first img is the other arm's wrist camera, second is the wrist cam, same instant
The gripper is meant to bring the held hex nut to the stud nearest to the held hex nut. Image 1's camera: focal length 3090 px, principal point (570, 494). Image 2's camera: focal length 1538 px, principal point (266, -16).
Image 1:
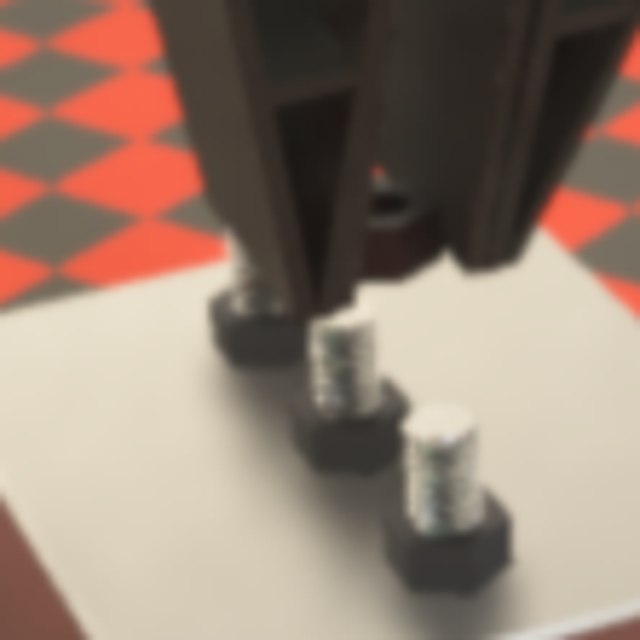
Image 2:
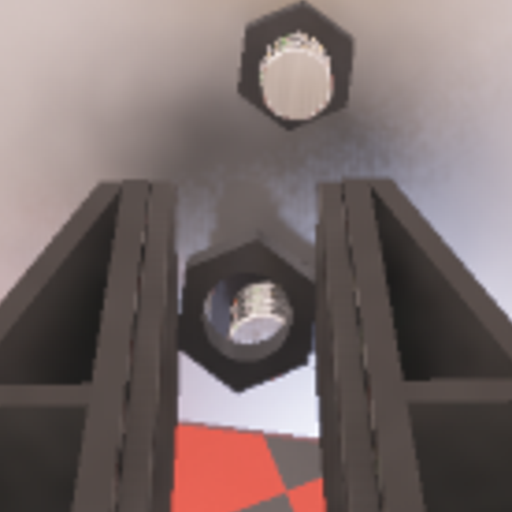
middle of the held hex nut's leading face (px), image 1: (377, 264)
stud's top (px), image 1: (440, 420)
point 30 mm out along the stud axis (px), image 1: (418, 80)
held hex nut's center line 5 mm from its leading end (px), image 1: (372, 206)
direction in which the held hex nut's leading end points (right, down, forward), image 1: [0.05, 0.89, 0.44]
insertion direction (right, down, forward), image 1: [0.04, 0.86, 0.52]
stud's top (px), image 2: (262, 348)
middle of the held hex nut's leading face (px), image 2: (246, 301)
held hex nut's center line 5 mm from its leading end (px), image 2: (247, 316)
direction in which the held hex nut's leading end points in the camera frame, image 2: [-0.01, -0.01, 1.00]
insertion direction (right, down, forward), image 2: [0.02, -0.09, 1.00]
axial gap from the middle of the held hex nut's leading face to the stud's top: 11.5 mm
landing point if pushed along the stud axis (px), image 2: (251, 259)
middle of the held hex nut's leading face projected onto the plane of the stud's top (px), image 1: (386, 387)
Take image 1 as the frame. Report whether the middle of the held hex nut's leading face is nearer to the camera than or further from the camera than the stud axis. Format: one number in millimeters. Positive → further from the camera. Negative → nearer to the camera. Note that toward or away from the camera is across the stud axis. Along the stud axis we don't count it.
6.1
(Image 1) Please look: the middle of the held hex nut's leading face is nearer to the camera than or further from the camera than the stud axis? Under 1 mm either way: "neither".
further
